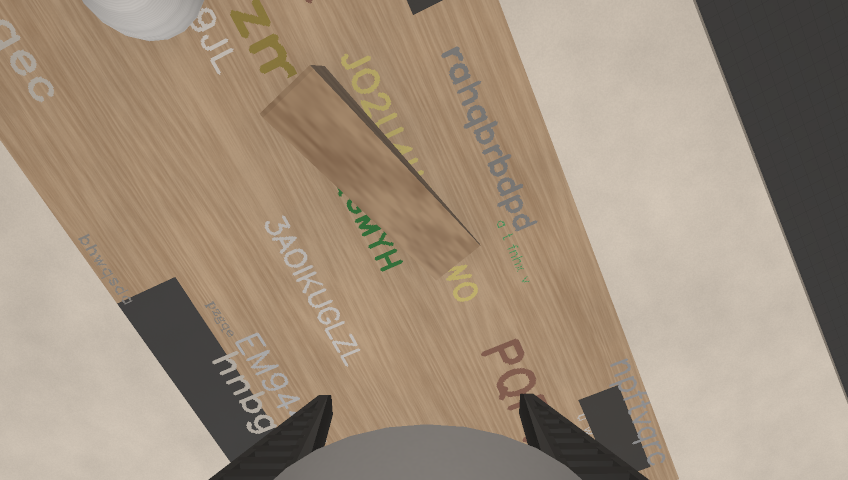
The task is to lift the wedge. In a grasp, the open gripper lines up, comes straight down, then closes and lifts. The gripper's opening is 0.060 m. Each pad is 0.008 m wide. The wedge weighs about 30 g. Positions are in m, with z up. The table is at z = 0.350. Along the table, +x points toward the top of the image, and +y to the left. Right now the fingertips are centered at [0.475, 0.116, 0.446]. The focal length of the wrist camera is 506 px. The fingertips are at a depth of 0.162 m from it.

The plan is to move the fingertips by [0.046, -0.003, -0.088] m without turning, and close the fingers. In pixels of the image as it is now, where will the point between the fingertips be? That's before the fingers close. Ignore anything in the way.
[432, 200]

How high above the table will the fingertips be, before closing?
0.008 m

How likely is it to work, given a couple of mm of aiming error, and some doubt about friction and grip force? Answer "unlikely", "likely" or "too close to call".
unlikely

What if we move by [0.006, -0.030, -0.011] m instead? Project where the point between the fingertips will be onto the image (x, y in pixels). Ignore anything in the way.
[513, 368]

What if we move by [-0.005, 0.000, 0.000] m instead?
[425, 417]
